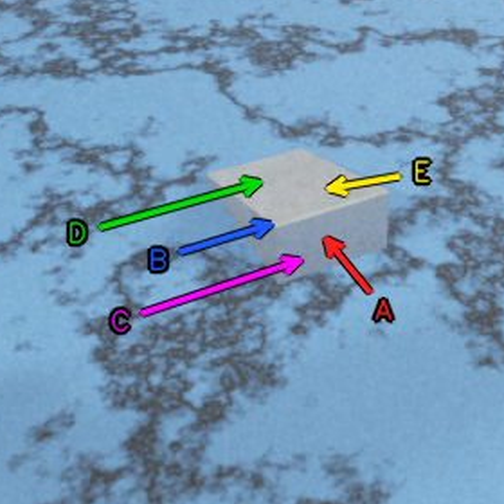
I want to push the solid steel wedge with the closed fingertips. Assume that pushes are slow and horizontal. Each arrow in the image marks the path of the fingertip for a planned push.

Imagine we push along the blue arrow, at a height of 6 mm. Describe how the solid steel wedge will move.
It slides along with almost no turn.
